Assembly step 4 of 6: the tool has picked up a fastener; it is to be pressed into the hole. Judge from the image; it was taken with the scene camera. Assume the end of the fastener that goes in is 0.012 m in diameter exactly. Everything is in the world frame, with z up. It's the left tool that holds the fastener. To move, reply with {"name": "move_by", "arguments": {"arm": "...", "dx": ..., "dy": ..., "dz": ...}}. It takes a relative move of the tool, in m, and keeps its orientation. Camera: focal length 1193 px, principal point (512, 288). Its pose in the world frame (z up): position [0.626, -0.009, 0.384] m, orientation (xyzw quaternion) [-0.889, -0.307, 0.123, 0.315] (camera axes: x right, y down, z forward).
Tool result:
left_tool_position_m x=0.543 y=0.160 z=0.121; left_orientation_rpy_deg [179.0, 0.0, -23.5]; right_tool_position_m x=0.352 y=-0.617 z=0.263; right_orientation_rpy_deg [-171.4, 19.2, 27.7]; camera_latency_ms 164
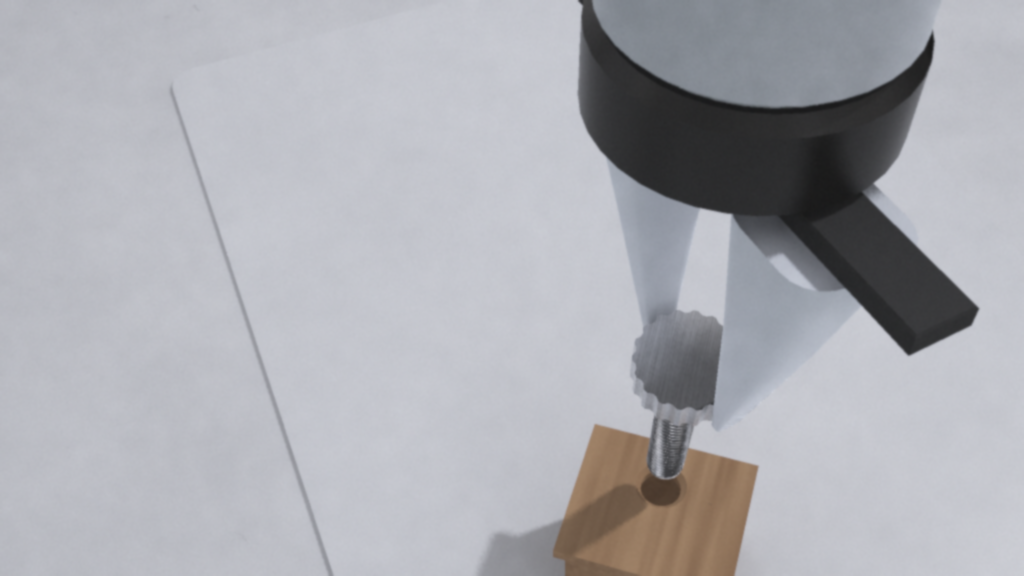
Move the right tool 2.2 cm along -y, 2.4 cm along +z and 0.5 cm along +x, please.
{"name": "move_by", "arguments": {"arm": "right", "dx": 0.005, "dy": -0.022, "dz": 0.024}}
